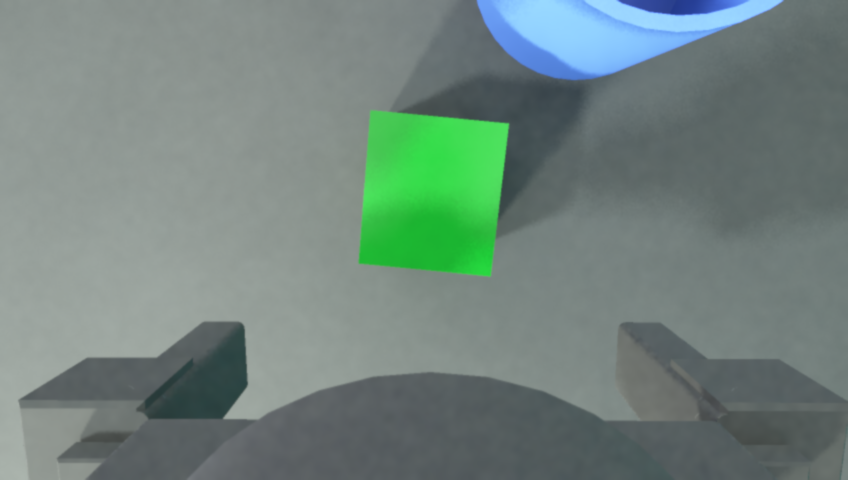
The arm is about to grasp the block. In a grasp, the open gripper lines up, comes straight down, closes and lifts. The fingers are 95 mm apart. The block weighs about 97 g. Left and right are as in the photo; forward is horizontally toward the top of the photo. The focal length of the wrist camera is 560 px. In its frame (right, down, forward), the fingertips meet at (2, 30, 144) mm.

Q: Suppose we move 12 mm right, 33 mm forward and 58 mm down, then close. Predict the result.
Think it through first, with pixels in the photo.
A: Open fingertips: (328, 204) and (601, 204)
Their height above the table: 32 mm
Way in: clear.
The fingers overlap it by 22 mm from their tips.
Width at the pads: 42 mm
Once gripped, the pads press on it head-on.
Weight: about 97 g
Center of mass: (431, 188), 5 mm horizontally from the middle of where it's gripped
The pads can hold that.
Answer: It's held firmly, and lifts cleanly.

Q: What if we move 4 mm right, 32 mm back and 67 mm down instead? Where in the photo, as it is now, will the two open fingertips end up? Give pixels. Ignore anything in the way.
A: (316, 370) and (563, 371)

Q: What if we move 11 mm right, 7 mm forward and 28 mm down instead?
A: (312, 301) and (624, 301)

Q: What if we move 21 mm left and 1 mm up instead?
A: (162, 357) and (533, 357)

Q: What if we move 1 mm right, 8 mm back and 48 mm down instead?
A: (294, 327) and (571, 327)

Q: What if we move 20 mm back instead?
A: (250, 427) and (612, 428)

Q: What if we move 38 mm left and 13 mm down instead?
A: (127, 338) and (465, 339)

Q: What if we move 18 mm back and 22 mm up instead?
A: (219, 468) and (646, 470)
